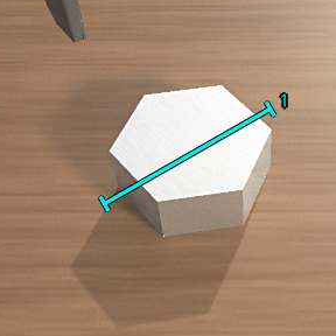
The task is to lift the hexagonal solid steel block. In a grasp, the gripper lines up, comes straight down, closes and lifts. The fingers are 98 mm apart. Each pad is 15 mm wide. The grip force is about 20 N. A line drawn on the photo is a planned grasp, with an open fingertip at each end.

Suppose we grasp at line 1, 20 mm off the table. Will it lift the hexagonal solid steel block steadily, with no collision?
Yes
